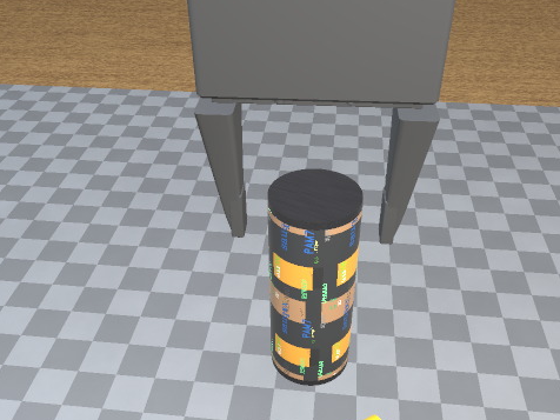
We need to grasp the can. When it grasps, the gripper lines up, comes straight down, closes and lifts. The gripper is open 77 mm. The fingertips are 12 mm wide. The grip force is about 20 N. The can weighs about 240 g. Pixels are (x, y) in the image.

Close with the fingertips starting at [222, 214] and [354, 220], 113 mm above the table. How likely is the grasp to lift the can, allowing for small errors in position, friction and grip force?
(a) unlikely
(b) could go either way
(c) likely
a
